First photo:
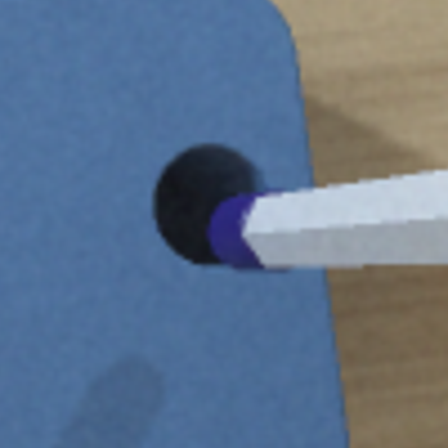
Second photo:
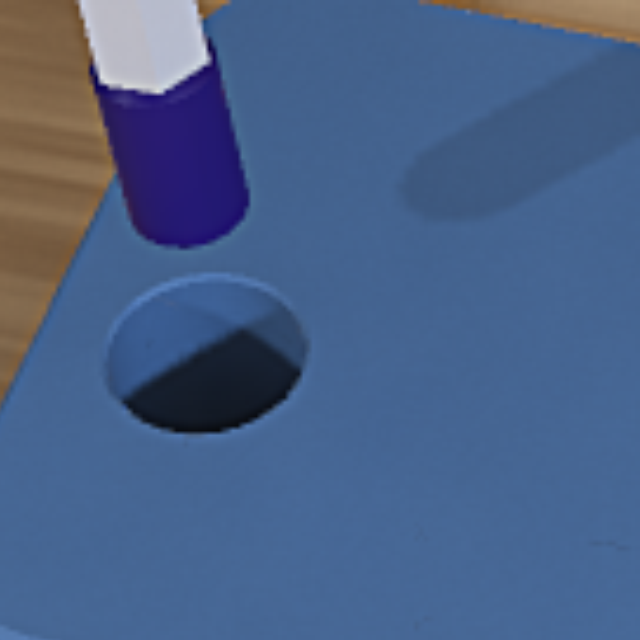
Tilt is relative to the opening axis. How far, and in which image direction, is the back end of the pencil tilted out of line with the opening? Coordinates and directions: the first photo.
3° to the right

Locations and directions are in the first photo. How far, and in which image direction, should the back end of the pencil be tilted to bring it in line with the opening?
3° to the left

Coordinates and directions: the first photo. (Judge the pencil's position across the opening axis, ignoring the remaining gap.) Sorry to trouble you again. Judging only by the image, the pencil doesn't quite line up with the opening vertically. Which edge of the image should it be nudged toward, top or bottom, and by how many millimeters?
Top, 4.1 mm

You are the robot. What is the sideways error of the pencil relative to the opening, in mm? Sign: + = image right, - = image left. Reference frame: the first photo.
+1.3 mm

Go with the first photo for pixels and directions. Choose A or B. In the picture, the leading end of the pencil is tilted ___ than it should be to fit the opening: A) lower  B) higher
B

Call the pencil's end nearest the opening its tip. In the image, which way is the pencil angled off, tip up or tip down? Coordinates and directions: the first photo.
Tip up

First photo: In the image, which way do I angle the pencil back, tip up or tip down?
Tip down
